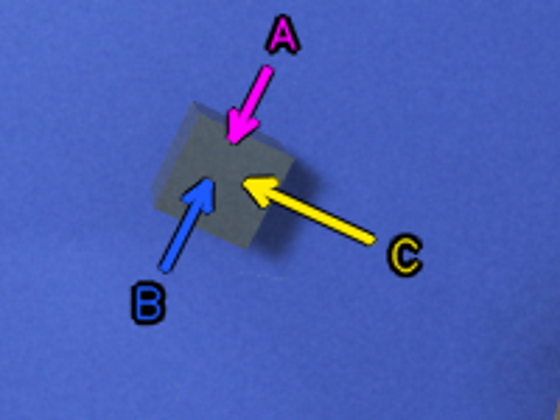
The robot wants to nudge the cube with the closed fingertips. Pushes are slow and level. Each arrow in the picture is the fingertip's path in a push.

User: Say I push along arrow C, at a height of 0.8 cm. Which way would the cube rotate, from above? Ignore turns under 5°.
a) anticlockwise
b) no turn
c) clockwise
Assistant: b

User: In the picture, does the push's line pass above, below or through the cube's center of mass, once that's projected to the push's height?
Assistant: Through it

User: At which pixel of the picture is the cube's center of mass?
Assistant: (218, 172)

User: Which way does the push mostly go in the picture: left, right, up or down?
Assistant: left
